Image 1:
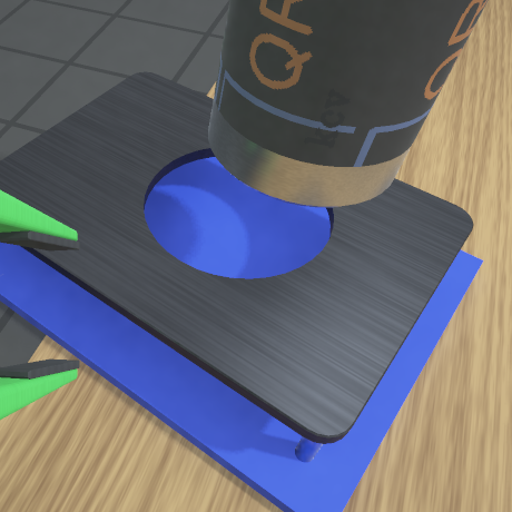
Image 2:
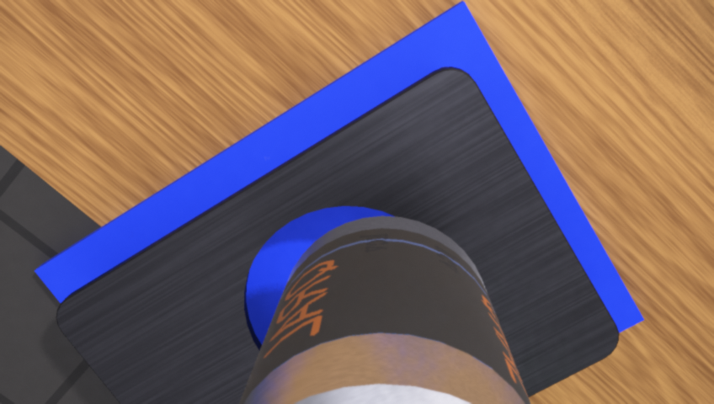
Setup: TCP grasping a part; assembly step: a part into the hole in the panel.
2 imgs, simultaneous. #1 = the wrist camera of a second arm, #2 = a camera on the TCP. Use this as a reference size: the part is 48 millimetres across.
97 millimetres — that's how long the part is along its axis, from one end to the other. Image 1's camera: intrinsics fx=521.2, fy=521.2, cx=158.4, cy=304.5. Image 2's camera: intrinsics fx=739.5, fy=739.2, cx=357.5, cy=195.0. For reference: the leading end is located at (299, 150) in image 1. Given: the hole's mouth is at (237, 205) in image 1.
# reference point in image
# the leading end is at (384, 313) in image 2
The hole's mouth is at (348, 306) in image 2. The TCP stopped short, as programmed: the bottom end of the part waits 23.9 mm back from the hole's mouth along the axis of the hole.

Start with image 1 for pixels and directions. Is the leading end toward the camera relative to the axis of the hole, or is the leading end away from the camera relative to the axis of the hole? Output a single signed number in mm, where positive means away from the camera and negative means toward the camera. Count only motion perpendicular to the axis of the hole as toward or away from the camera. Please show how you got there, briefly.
Image 1: leading end at (299, 150), hole at (237, 205)
Image 2: leading end at (384, 313), hole at (348, 306)
Let g be the gap along the axis, d the offset away from image 1's camera, and s the offset to the right in image 1
s ≈ 13.3 mm
In image 1 it looks 15.9 mm out along the axis: 0.74 g + 0.67 d - 0.04 s = 15.9
In image 2 it looks 8.5 mm across the axis (right is positive): -0.86 d + 0.51 s = 8.5
Solving: g = 24.0 mm, d = -2.0 mm
Final answer: -2.0
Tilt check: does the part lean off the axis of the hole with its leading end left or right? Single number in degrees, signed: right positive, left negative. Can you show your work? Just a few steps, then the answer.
Leading end at (299, 150)
30 mm back along its center line: (339, 30)
If it were straight, that would be at (331, 32)
The difference has a component of 8.2 px right
At about 4.84 px/mm, that's 8.2 / 4.84 = 1.7 mm
Its rear end leans asin(1.7 / 30) = 3° that way, so its leading end points left
Final answer: -3
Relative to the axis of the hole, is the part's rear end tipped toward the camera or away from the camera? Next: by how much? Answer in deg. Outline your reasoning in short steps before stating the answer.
If it were straight, the part would be seen about 54° from end-on
It's seen about 58° from end-on
Its rear end leans 58 - 54 = 4° away from the camera, so its leading end points toward the camera
Final answer: away, 4°
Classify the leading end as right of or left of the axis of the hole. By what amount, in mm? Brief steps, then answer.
Leading end at (299, 150), hole at (237, 205)
Gap along the axis ≈ 23.9 mm
Pushed straight in, it lands at (281, 218)
Its miss has a component of 45.2 px right
Scale that way ≈ 3.4 px/mm
Offset = 45.2 / 3.4 = 13.3 mm
Final answer: right, 13.3 mm
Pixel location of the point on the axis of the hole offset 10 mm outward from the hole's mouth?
(242, 179)
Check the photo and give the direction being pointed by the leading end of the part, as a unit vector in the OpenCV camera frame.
[-0.07, 0.62, 0.78]
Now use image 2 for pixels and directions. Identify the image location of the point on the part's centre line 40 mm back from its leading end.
(384, 395)
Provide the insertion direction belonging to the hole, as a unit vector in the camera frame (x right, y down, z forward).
[0.02, -0.29, 0.96]
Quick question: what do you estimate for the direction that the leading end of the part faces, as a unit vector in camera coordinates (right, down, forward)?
[0.04, -0.22, 0.98]
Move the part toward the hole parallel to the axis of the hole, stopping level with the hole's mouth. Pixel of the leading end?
(383, 272)
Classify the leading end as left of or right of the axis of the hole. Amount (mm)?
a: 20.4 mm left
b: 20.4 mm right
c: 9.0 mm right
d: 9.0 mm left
c
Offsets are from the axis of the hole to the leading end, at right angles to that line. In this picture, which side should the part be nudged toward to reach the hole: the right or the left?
It should be nudged toward the left.
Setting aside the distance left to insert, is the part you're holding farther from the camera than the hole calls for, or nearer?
Nearer
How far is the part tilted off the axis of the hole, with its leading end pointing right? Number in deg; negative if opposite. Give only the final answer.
1
